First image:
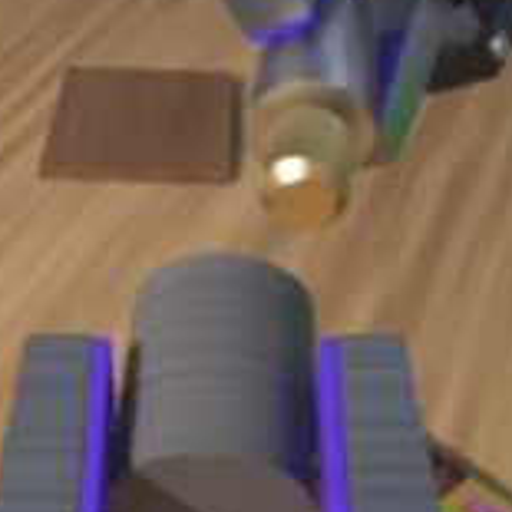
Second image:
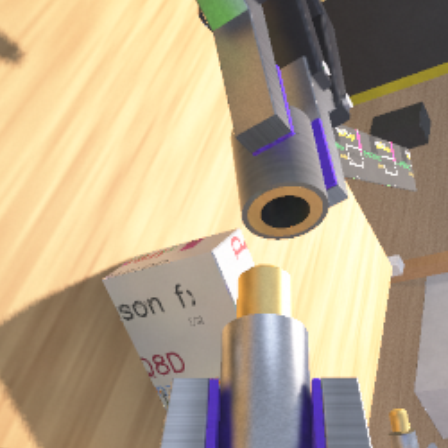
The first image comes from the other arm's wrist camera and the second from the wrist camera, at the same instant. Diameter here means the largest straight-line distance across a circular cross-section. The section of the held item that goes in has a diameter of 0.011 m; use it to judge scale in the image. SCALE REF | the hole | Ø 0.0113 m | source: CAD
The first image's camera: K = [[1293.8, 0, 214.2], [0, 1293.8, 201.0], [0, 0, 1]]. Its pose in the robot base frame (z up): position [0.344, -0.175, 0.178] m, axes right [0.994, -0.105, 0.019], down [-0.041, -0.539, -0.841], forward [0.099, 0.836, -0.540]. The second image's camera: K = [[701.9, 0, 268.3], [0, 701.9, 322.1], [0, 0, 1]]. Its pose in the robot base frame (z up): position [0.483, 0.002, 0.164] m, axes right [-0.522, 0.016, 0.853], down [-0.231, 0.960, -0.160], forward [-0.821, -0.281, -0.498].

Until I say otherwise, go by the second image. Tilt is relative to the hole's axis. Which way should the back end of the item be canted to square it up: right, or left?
It should be canted right.

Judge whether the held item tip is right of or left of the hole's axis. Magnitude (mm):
6.5 mm left

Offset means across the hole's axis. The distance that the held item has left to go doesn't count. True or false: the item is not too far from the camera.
True

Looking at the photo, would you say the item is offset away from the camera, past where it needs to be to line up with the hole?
No
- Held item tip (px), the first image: (303, 203)
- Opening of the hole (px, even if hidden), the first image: (223, 314)
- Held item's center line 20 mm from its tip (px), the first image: (312, 106)
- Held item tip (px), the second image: (264, 275)
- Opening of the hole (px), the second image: (285, 212)
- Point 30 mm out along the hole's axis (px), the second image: (306, 326)
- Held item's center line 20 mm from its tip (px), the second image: (265, 363)
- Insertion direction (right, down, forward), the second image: [-0.13, -0.85, 0.51]
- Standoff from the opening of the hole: 20.2 mm
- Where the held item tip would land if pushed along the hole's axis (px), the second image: (252, 198)
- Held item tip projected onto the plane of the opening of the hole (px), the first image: (301, 336)

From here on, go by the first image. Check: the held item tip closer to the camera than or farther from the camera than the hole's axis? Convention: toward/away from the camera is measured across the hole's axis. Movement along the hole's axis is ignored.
Farther

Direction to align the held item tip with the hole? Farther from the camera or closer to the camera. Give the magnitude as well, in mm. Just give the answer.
3.3 mm closer
